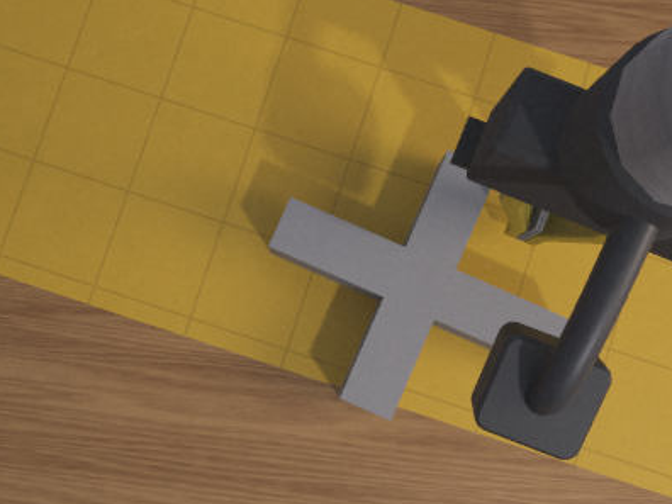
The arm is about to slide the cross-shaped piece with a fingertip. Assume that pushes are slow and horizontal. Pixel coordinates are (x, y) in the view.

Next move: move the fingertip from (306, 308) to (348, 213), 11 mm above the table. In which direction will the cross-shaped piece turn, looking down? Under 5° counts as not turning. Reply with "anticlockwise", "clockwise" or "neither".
clockwise
